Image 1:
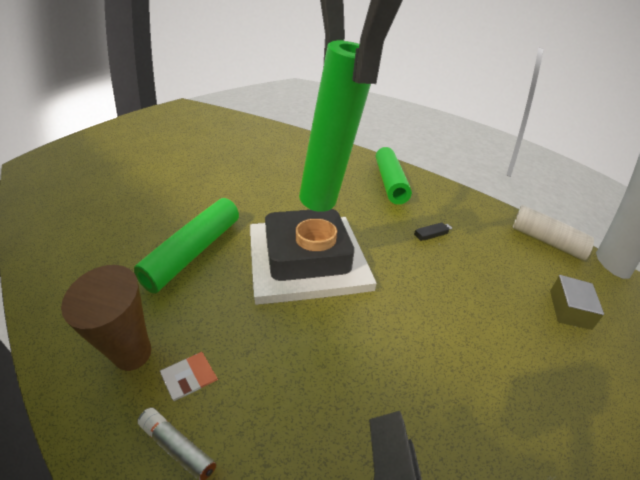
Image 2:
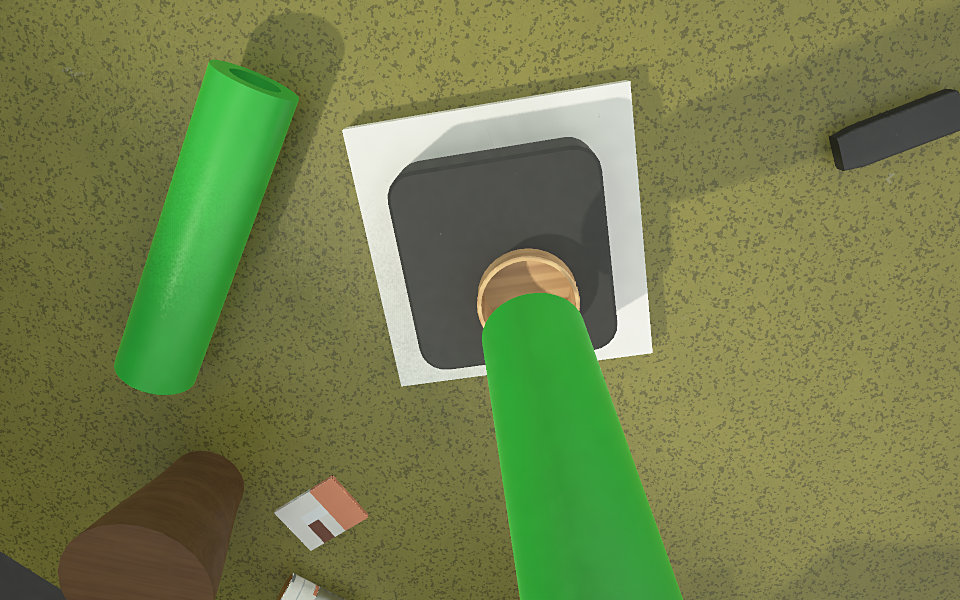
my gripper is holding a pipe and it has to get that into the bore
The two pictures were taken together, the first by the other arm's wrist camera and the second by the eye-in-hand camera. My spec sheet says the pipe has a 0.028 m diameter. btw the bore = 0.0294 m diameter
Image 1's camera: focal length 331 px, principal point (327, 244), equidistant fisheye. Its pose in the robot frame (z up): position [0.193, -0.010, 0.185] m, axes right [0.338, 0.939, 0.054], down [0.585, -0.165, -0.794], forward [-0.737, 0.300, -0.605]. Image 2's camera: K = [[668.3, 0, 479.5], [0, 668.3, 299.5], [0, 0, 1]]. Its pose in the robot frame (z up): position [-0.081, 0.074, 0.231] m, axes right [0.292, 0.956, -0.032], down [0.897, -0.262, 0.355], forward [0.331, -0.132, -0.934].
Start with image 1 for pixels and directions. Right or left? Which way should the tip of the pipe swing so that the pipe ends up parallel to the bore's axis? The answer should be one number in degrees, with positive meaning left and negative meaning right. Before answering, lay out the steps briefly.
Tip at (318, 197)
50 mm back along its center line: (331, 142)
If it were straight, that would be at (321, 133)
The difference has a component of 10.2 px right
At about 1.54 px/mm, that's 10.2 / 1.54 = 6.6 mm
Its back end leans asin(6.6 / 50) = 8° that way, so its tip points left
Final answer: -8
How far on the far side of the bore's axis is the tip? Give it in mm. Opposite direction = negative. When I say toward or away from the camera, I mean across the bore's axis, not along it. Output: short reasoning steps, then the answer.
Image 1: tip at (318, 197), bore at (316, 229)
Image 2: tip at (533, 335), bore at (528, 305)
Let g be the gap along the axis, d the offset away from image 1's camera, and s the offset to the right in image 1
s ≈ 0.2 mm
In image 1 it looks 23.6 mm out along the axis: 0.82 g + 0.57 d = 23.6
In image 2 it looks 8.0 mm out along the axis: 0.37 g - 0.92 d + 0.15 s = 8.0
Solving: g = 27.2 mm, d = 2.3 mm
Final answer: 2.3
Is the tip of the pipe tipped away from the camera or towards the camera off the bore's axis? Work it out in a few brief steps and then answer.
If it were straight, the pipe would be seen about 61° from end-on
It's seen about 47° from end-on
Its back end leans 61 - 47 = 14° towards the camera, so its tip points away from the camera
Final answer: Away
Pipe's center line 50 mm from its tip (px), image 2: (570, 483)
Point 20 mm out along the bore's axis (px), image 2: (530, 331)
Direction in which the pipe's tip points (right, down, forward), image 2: [-0.09, -0.58, 0.81]
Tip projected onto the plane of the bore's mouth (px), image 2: (529, 299)
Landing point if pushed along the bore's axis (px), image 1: (316, 228)
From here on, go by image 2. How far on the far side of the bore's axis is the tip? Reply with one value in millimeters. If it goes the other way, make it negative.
-2.1
